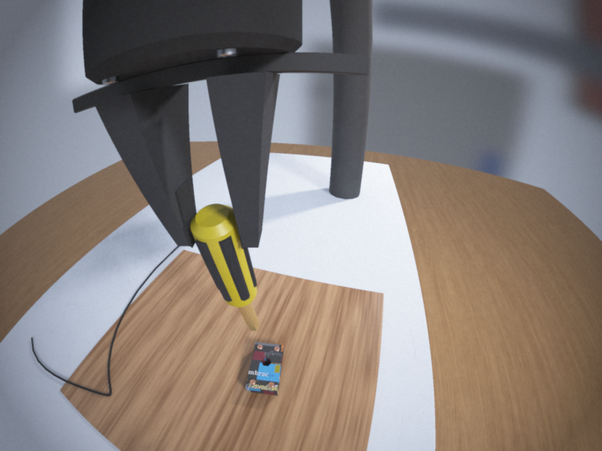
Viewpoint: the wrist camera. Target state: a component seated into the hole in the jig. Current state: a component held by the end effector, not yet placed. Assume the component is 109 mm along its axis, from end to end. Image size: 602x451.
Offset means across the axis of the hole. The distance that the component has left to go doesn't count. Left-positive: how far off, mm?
4 mm
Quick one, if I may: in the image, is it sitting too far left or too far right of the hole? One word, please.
left
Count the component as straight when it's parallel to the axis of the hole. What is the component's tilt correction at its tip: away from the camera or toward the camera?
The tip needs 13° toward the camera.
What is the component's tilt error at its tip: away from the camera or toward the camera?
The tip is off by 13° away from the camera.
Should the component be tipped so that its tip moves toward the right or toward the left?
Its tip should move toward the left.
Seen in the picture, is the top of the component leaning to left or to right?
left
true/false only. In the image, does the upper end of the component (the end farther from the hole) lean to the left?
true
